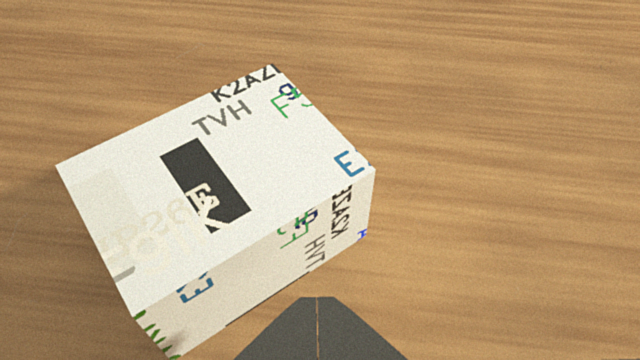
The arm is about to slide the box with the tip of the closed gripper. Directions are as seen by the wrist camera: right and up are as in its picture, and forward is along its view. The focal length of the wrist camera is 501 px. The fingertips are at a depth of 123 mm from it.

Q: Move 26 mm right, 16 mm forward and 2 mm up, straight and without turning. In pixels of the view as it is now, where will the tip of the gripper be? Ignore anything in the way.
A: (412, 292)

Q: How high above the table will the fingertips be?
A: 18 mm

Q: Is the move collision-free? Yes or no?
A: Yes
